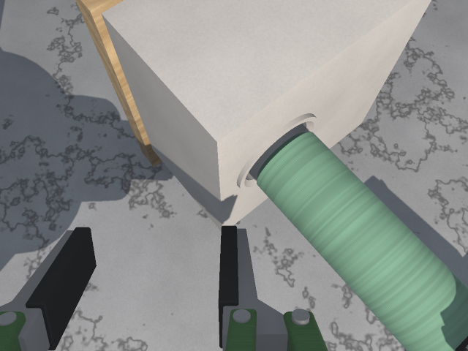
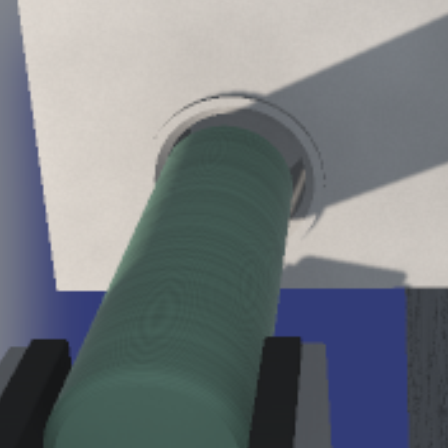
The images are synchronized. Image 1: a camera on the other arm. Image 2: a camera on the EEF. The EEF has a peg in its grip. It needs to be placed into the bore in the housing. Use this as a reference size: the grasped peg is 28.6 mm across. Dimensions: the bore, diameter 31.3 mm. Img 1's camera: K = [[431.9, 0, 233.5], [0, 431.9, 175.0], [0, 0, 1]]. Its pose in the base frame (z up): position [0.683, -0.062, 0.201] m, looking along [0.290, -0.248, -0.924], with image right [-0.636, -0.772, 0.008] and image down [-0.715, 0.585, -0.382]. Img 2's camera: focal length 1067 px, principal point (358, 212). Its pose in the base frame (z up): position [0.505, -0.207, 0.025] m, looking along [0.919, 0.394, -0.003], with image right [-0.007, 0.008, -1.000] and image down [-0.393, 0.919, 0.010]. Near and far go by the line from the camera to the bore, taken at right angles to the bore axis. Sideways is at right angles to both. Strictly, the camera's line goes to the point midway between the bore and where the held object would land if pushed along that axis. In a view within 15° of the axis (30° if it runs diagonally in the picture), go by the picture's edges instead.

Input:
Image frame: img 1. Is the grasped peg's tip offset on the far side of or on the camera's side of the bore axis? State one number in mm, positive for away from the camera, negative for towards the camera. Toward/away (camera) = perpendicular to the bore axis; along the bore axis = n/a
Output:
-1.2
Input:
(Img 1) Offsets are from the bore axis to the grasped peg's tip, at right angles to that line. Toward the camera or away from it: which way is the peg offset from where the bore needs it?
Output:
Toward
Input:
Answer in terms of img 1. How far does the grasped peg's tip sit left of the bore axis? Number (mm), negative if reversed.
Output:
-0.5
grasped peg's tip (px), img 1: (281, 155)
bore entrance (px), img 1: (279, 155)
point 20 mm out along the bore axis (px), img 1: (315, 193)
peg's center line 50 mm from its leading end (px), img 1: (378, 257)
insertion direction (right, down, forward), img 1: [-0.64, -0.72, 0.29]
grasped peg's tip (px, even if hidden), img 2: (228, 184)
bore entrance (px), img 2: (234, 182)
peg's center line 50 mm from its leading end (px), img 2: (198, 288)
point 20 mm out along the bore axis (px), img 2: (224, 218)
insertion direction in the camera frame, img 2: [-0.01, -0.39, 0.92]
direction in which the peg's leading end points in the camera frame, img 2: [-0.01, -0.39, 0.92]
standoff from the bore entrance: 1.0 mm
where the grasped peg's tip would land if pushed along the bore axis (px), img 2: (228, 182)
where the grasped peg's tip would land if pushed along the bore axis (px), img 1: (280, 154)
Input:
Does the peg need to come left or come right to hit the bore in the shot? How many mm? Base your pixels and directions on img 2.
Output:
Right, 1.3 mm
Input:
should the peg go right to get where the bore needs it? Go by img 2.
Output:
yes
